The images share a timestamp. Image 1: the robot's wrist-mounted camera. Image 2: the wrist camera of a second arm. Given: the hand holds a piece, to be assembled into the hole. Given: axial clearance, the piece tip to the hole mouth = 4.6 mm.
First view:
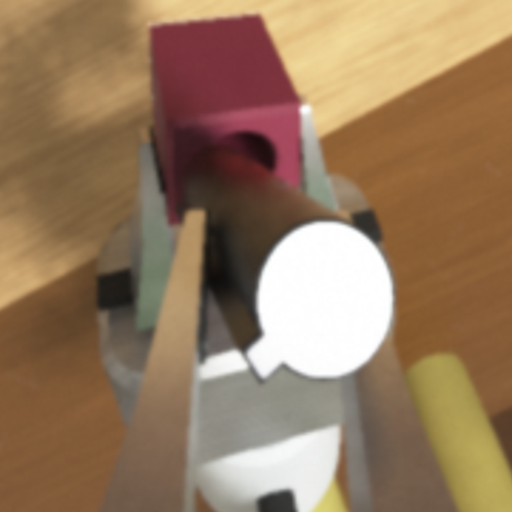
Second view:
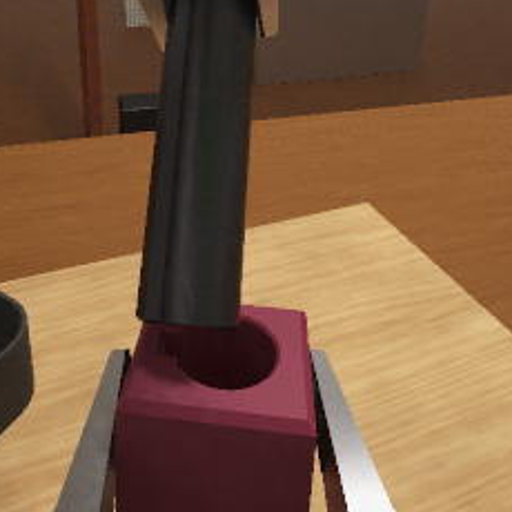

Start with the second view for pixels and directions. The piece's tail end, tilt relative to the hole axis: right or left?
right
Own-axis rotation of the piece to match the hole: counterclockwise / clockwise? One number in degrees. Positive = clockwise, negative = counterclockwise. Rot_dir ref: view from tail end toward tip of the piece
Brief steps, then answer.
Across its tip, its midline runs from (149, 322) to (236, 325)
Matched to the hole, that would run from (146, 319) to (243, 328)
So it's rolled about 31° counterclockwise
So: 31
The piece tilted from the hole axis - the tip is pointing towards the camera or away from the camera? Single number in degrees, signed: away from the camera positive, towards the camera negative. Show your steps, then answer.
If it were straight, the piece would be seen about 52° from end-on
It's seen about 84° from end-on
Its tail end leans 84 - 52 = 32° away from the camera, so its tip points towards the camera
So: -32
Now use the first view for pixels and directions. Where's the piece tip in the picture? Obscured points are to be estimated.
(217, 182)
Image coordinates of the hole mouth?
(239, 166)
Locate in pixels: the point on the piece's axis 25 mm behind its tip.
(232, 198)
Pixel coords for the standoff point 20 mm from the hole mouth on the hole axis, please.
(256, 224)
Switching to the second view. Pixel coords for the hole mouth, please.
(226, 347)
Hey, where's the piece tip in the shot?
(194, 324)
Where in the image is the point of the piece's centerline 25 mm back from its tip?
(204, 196)
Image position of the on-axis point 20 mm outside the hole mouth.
(230, 259)
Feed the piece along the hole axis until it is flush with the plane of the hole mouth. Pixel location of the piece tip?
(194, 343)
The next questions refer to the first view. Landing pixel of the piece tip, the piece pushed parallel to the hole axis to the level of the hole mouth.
(213, 169)
